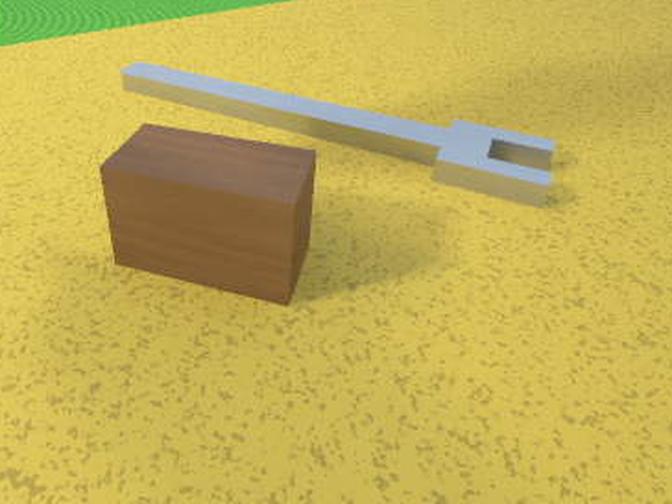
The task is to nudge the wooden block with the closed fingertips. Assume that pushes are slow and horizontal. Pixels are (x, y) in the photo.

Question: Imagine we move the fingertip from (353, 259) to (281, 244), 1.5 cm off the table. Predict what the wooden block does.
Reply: It slides along with almost no turn.
